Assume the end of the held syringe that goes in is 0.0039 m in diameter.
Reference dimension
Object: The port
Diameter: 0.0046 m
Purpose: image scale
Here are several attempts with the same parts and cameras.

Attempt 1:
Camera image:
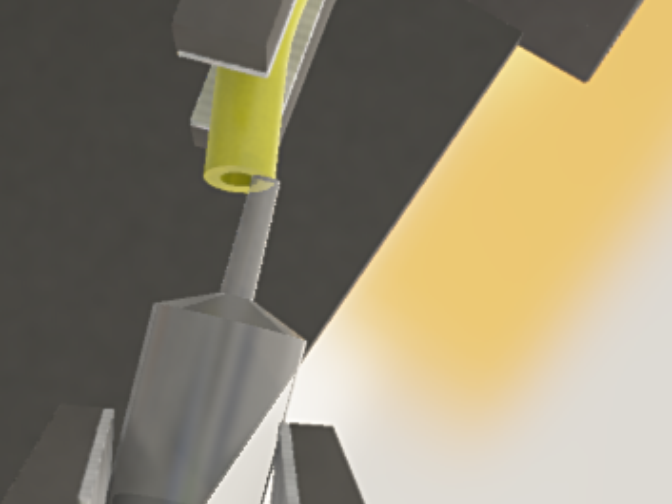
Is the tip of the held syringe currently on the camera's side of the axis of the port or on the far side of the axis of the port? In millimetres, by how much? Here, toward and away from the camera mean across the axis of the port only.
camera's side, 5.7 mm
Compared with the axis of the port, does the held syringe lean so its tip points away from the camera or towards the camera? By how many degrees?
towards, 12°

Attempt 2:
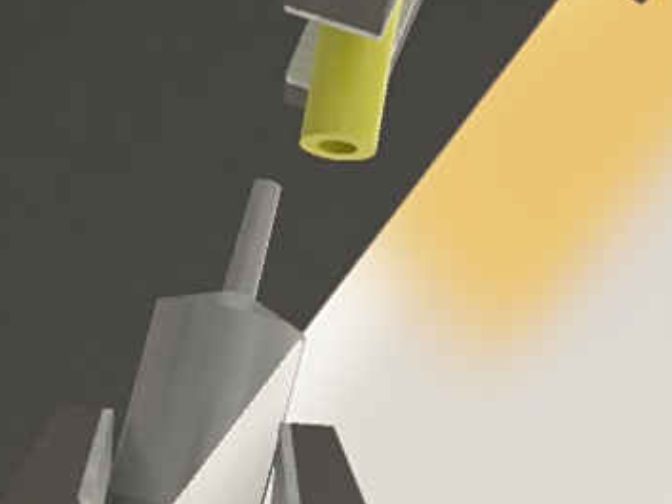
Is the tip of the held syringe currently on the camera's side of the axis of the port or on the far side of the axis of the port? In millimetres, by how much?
far side, 5.8 mm

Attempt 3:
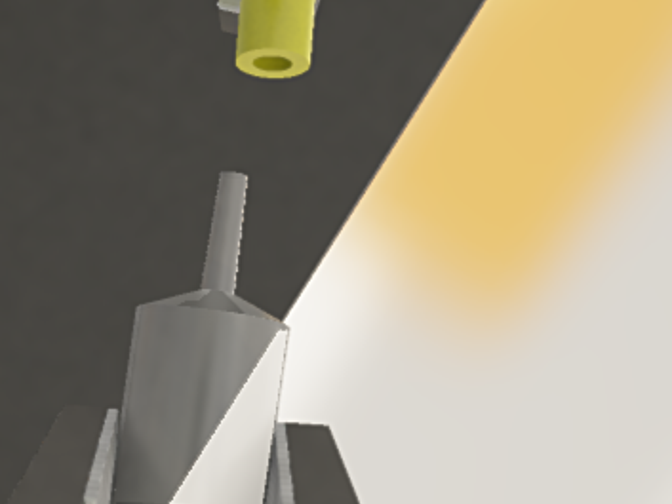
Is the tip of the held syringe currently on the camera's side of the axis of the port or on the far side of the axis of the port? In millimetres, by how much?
far side, 2.1 mm
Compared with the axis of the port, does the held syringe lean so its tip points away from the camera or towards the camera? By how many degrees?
towards, 3°

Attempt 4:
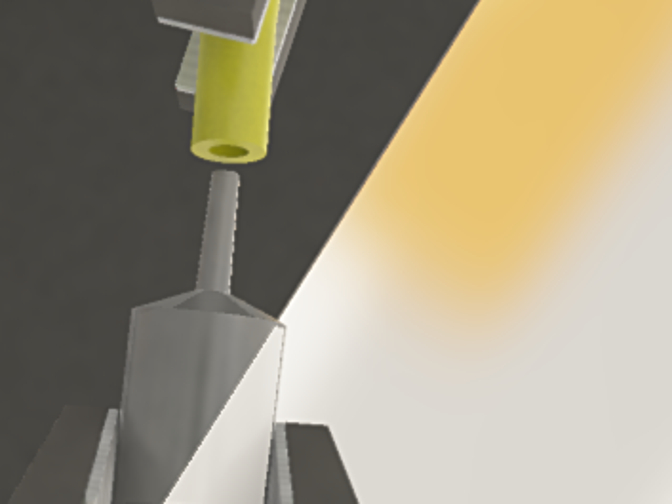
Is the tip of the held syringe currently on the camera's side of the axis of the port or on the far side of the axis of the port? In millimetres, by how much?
far side, 3.3 mm
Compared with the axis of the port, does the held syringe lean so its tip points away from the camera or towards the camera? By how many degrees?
towards, 4°
